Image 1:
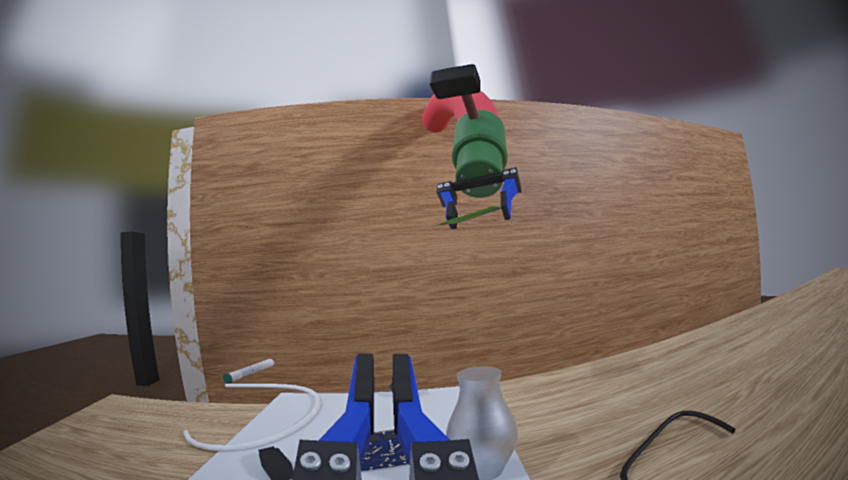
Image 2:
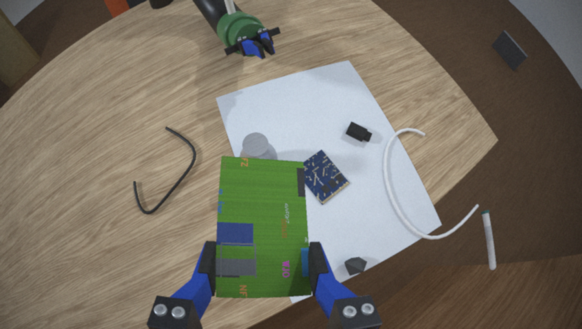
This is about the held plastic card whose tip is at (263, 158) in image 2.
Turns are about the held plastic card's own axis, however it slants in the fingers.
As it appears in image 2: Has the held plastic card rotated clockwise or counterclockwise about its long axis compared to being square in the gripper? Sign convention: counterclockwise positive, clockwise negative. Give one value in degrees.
-7.8
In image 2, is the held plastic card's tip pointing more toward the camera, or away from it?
away
